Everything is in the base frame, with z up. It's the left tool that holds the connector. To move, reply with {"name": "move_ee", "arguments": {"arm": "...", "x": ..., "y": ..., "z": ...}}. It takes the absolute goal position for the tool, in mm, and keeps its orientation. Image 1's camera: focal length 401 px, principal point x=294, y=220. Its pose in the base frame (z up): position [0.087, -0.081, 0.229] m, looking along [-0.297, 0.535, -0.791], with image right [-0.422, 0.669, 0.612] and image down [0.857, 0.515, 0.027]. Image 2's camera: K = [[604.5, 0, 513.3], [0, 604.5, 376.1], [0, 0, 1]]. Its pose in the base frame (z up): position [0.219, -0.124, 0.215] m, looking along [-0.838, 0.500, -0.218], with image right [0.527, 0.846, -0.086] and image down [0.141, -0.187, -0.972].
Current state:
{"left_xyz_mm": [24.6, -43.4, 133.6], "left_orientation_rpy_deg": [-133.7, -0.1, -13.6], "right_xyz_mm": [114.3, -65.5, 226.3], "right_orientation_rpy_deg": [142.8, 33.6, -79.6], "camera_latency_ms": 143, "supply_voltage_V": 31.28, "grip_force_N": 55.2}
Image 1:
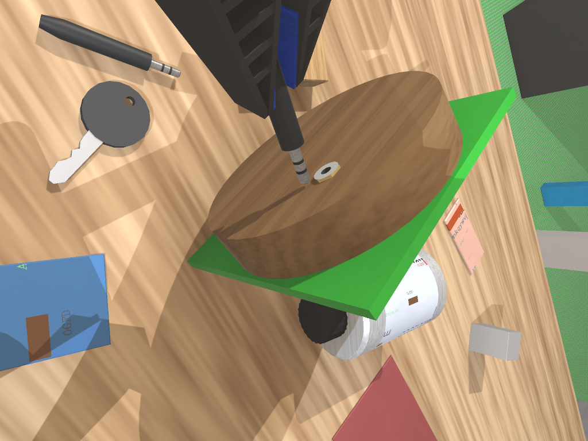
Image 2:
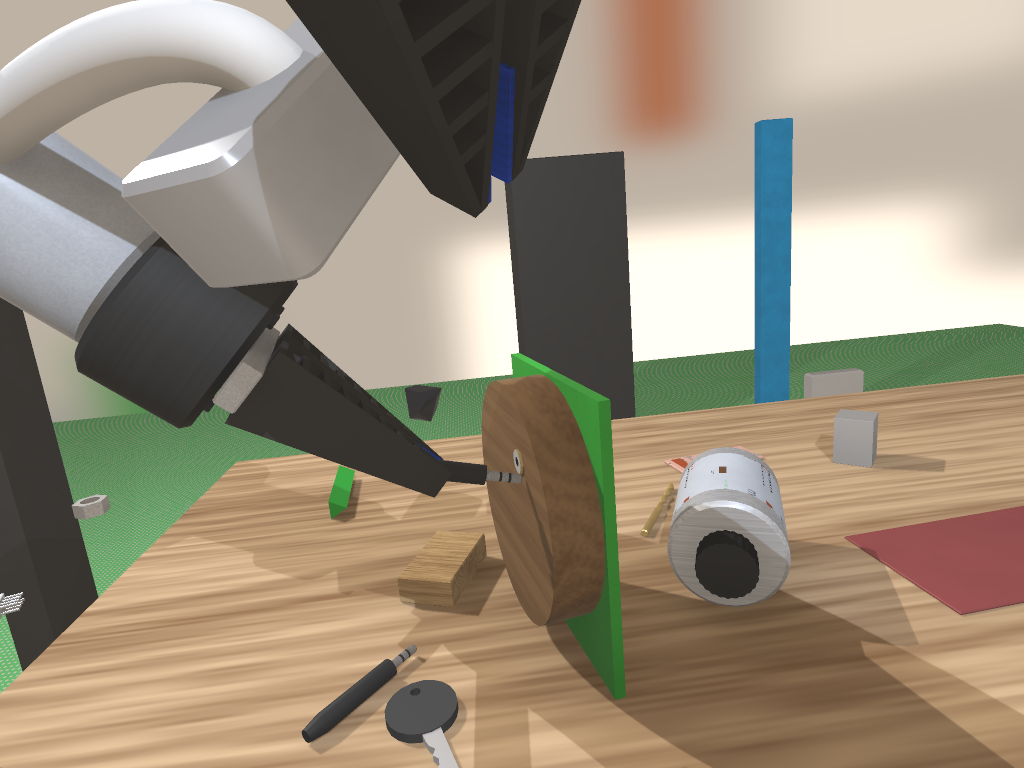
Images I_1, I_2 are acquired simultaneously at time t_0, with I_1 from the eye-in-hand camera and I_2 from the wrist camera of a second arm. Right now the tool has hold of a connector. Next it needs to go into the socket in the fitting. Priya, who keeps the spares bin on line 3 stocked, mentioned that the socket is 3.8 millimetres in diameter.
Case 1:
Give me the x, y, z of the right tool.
[114.3, -65.5, 226.3]
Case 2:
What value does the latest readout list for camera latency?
143 ms
